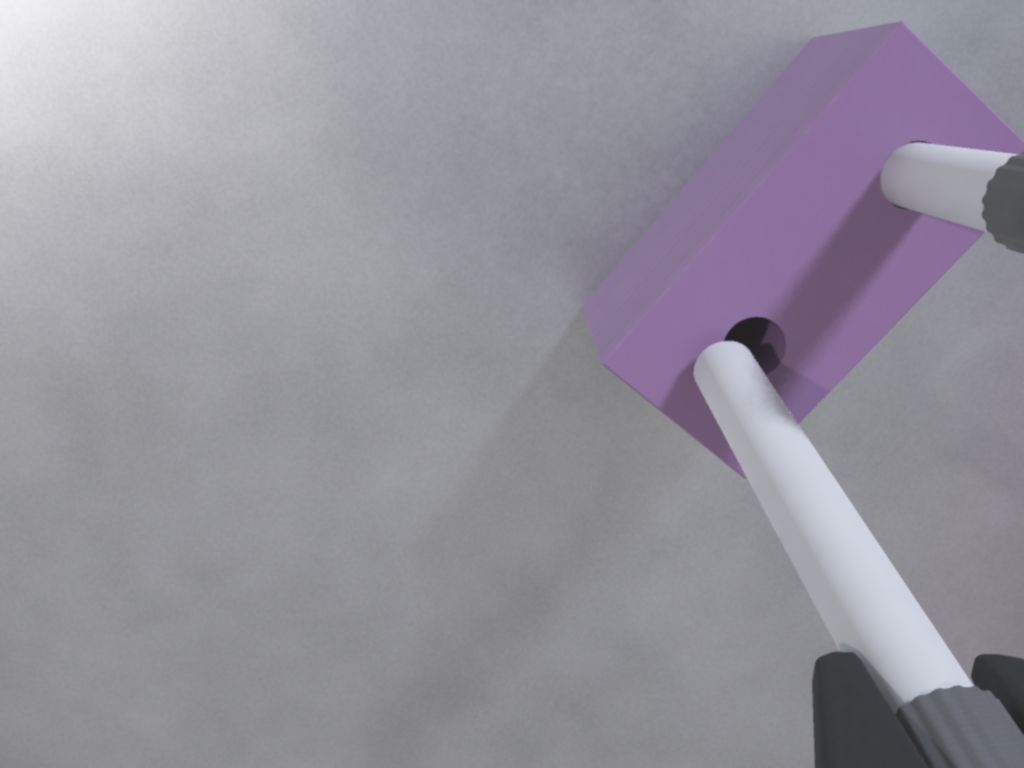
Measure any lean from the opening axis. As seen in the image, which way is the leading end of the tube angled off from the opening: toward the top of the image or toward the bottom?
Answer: top

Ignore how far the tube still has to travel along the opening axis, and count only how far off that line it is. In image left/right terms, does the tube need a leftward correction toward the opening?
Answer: No

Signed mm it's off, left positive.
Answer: 5.7 mm

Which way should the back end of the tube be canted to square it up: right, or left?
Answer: It should be canted left.

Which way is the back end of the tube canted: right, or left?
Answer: It's canted right.

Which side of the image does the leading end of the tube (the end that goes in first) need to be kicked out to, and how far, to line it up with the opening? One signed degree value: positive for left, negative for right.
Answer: -6°

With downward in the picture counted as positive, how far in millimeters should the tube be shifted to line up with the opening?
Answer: -2.8 mm
